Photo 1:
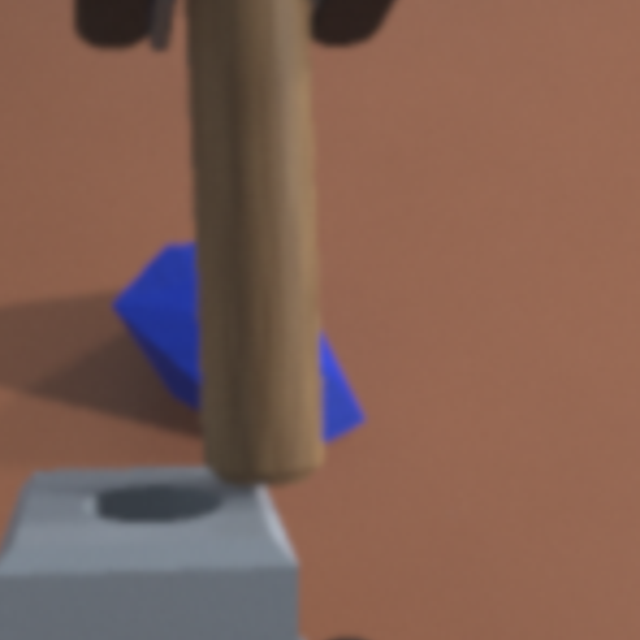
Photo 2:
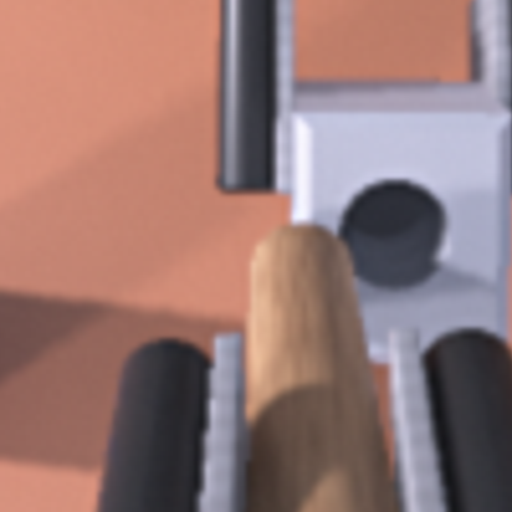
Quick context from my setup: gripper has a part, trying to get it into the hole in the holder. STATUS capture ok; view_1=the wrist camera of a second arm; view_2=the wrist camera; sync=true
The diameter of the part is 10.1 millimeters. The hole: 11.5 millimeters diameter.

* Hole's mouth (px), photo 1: [153, 503]
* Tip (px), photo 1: [264, 478]
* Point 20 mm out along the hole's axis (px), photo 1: [146, 259]
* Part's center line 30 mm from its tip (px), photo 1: [250, 120]
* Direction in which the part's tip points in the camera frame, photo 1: [0.05, 1.00, 0.08]
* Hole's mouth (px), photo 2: [395, 234]
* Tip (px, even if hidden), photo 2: [301, 265]
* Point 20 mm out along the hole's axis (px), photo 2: [412, 290]
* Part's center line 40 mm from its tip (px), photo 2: [316, 451]
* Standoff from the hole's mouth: 1.0 mm
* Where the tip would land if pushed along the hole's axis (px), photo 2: [301, 263]
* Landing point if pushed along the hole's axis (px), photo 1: [264, 490]

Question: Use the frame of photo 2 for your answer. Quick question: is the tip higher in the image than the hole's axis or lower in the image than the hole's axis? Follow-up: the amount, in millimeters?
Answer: Lower, 2.9 mm

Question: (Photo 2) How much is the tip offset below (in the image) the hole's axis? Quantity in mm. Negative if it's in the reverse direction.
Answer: 2.9

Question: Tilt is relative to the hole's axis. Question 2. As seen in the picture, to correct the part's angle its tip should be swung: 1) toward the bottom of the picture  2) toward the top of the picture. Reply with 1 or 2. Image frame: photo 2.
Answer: 1

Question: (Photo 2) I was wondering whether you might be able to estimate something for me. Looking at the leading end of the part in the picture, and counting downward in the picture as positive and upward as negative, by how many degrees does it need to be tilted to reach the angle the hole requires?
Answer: +4°

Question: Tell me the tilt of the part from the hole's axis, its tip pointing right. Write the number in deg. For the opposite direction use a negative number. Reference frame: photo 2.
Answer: -1

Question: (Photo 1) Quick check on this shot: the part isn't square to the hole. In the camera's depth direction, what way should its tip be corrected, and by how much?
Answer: Away from the camera, 4°

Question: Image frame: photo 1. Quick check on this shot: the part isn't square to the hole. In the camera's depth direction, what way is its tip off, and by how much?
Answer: Toward the camera, 4°
